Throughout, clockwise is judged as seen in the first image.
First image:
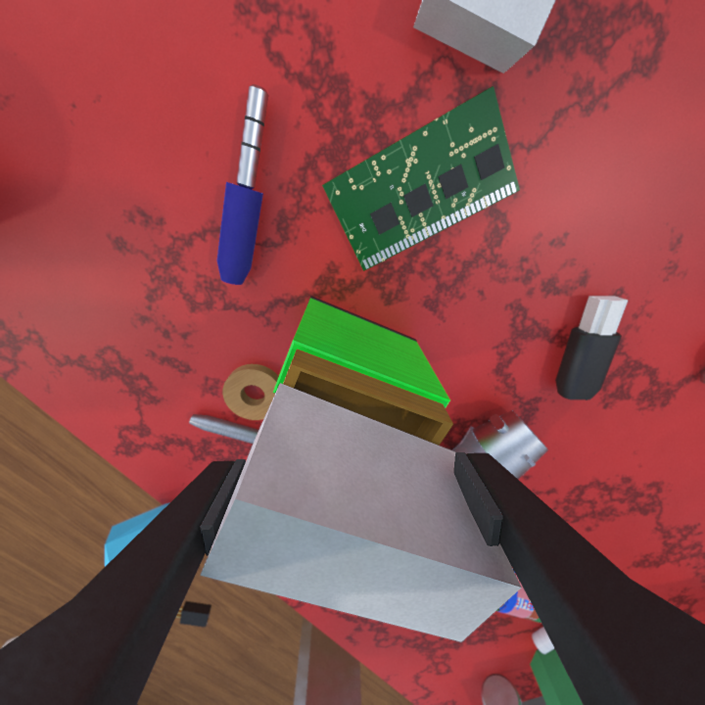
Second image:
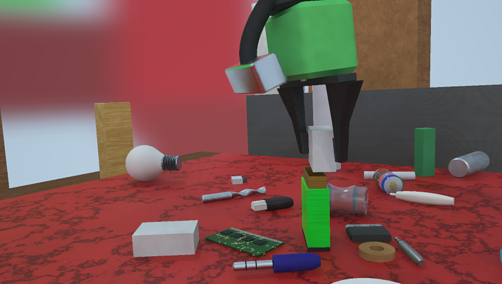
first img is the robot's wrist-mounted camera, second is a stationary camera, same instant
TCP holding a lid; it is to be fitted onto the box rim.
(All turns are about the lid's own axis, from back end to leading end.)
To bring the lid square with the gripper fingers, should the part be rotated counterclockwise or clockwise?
counterclockwise
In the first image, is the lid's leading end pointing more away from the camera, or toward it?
away
